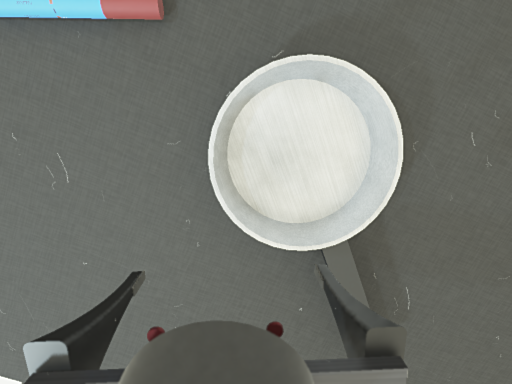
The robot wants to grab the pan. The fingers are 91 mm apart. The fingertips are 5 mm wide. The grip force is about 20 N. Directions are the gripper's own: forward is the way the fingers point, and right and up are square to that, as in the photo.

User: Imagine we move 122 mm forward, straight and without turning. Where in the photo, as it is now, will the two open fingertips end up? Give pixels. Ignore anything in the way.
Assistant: [187, 207] and [285, 204]

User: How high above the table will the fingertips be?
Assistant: -13 mm

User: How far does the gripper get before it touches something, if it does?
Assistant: About 105 mm

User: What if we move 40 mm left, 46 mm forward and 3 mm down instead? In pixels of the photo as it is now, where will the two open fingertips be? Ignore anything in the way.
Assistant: [109, 245] and [242, 241]

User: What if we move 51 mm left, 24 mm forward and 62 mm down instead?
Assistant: [89, 342] and [227, 336]
